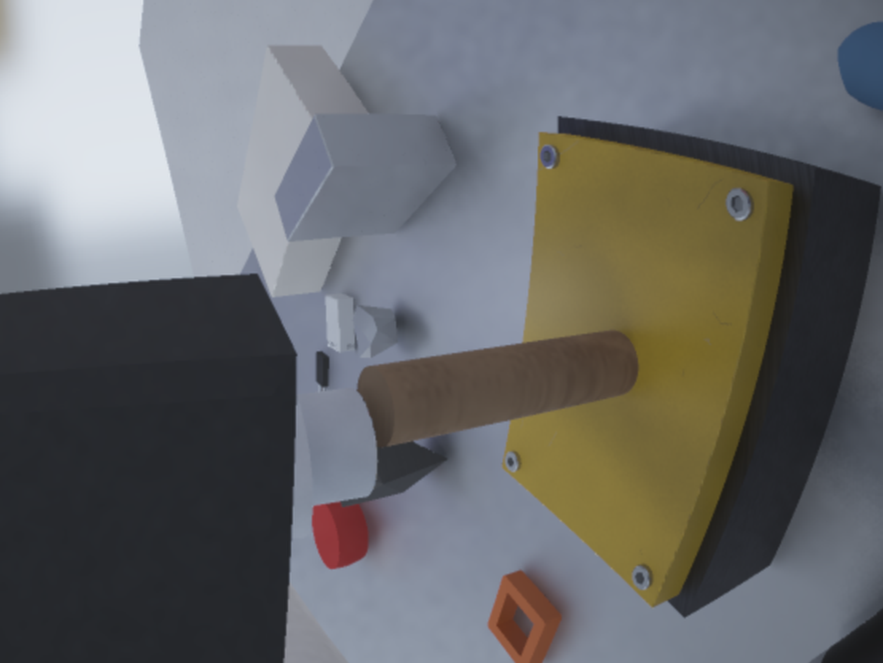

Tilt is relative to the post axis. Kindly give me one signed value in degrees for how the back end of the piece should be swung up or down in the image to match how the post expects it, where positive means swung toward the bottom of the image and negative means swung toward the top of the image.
+2°

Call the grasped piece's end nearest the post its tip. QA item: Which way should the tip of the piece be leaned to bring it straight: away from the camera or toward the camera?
The tip should be leaned 6° away from the camera.

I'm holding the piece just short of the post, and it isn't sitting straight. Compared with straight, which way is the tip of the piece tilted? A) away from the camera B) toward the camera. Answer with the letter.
B

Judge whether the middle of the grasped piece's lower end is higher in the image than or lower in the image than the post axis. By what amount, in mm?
Lower, 5.6 mm

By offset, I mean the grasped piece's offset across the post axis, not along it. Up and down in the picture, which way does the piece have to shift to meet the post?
Up

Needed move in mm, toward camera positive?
5.0 mm

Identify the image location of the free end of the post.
[374, 406]

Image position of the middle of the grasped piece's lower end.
[358, 442]

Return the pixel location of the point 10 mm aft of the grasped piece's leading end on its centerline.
[305, 450]

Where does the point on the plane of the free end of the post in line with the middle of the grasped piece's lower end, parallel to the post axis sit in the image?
[368, 439]
